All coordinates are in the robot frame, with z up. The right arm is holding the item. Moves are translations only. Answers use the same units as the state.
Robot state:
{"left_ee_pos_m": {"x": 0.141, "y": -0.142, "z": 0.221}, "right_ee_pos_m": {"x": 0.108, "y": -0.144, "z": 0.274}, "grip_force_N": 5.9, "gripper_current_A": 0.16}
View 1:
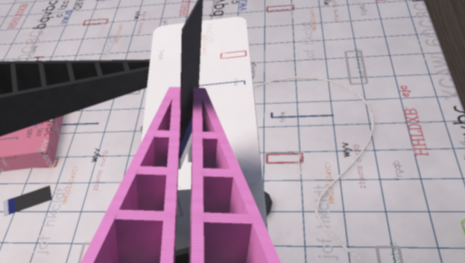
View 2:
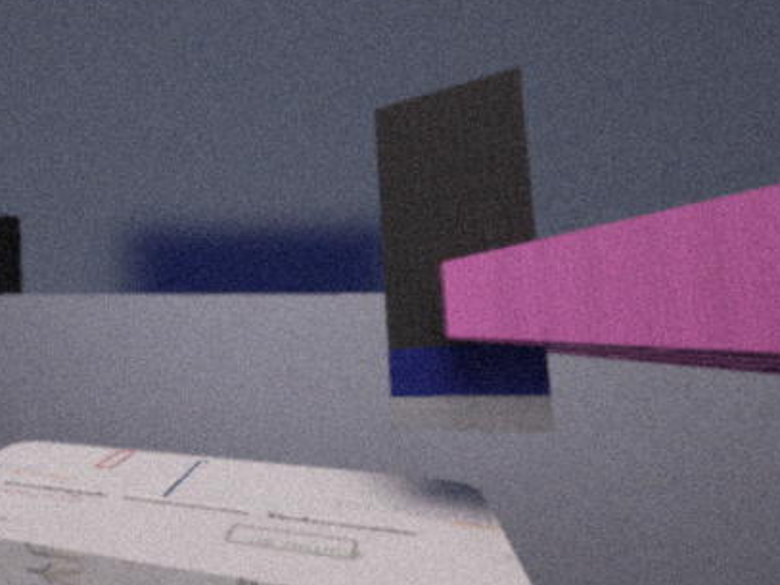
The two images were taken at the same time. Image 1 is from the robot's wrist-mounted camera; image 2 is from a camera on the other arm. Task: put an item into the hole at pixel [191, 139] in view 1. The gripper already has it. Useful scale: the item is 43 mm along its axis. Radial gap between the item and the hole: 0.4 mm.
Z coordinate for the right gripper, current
0.274 m
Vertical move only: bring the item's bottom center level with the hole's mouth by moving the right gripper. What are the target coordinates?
{"x": 0.108, "y": -0.144, "z": 0.261}
